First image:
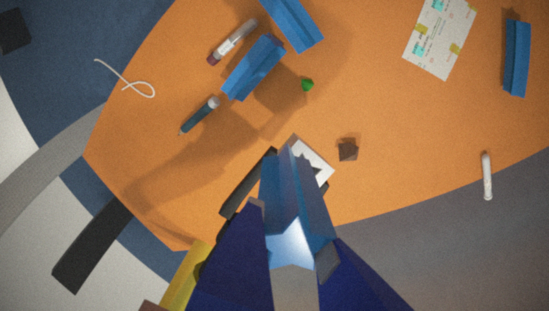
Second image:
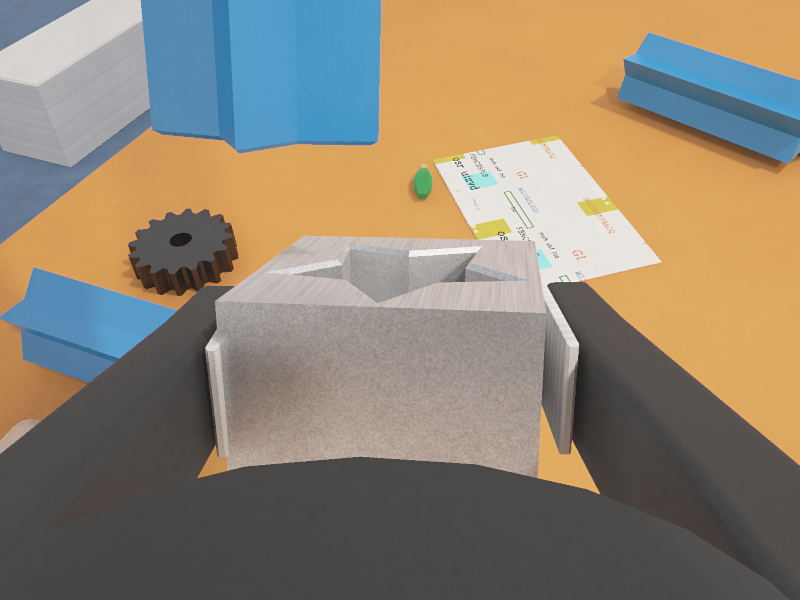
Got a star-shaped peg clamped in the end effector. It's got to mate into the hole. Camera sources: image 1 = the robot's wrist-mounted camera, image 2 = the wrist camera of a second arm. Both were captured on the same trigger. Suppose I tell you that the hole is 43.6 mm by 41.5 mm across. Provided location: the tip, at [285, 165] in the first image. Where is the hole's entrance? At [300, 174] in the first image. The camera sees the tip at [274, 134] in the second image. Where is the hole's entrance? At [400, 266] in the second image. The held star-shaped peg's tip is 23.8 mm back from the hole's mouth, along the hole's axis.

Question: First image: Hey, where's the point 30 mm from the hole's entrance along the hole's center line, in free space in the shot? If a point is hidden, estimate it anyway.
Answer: [304, 185]
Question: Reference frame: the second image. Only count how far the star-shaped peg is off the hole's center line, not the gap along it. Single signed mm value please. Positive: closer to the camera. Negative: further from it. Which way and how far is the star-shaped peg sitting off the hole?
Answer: -8.2
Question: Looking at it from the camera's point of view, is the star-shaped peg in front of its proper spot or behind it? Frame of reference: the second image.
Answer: behind
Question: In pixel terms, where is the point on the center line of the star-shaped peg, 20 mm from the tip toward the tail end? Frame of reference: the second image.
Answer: [270, 20]
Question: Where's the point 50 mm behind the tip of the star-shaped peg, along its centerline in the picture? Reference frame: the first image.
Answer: [288, 191]
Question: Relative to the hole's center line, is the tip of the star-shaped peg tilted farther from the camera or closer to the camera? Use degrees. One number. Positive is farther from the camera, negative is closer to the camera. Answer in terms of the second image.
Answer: +5
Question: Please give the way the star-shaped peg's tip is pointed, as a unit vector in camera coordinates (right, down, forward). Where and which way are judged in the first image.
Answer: [0.00, -0.33, 0.94]
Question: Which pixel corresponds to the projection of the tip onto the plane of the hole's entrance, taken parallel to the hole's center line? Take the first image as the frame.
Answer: [284, 158]
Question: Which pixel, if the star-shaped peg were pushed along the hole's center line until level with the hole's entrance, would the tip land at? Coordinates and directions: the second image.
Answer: [280, 259]
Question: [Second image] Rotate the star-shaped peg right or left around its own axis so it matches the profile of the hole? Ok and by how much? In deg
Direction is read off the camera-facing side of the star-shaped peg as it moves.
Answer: Left, 1°
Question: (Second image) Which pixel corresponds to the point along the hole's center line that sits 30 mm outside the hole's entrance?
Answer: [399, 100]
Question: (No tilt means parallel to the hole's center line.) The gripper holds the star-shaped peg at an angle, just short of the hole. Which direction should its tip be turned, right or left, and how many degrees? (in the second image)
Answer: Right, 2 degrees
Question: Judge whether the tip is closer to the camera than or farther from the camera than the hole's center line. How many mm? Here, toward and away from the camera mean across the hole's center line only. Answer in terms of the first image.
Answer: Closer, 21.8 mm
